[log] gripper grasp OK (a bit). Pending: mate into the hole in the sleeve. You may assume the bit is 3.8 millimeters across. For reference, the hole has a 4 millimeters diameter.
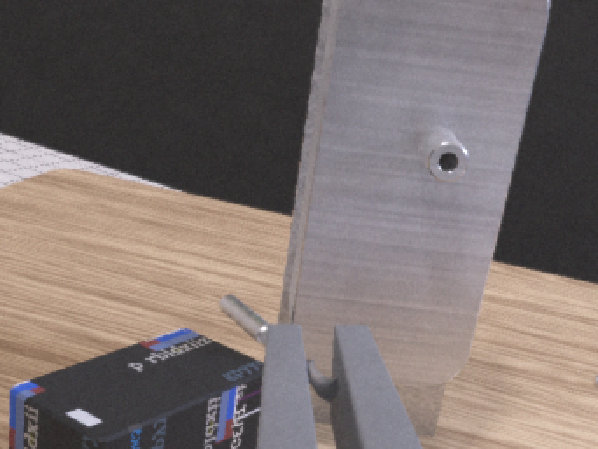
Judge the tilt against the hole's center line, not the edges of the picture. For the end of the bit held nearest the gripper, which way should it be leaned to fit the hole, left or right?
left
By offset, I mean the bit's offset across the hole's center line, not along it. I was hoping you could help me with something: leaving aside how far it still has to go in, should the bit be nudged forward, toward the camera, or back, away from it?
forward
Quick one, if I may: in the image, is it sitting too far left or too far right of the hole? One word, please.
left
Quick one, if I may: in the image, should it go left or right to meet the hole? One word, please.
right
